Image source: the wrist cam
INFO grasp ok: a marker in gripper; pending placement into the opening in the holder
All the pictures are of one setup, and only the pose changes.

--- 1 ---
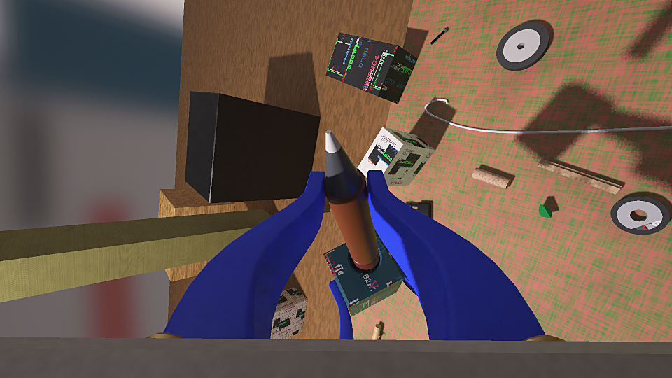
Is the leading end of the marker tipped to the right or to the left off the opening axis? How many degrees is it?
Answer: 6° right
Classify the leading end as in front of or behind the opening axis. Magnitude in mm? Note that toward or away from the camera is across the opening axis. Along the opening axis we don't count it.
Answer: 8.5 mm in front
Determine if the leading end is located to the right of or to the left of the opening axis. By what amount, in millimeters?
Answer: 0.9 mm right

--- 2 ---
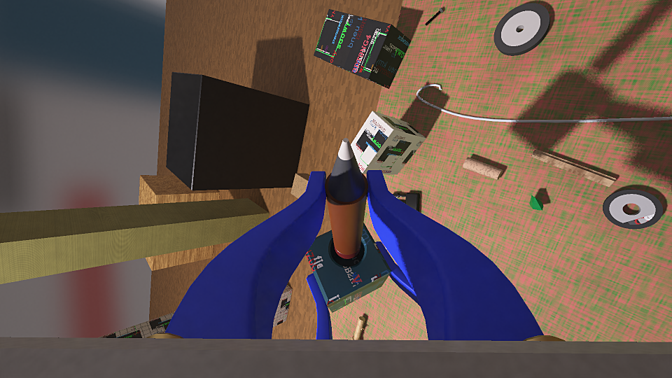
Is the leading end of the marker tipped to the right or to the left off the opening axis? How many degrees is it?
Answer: 0°
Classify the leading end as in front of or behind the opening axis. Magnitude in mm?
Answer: 0.0 mm
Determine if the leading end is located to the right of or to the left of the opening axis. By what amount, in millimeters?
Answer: 0.0 mm
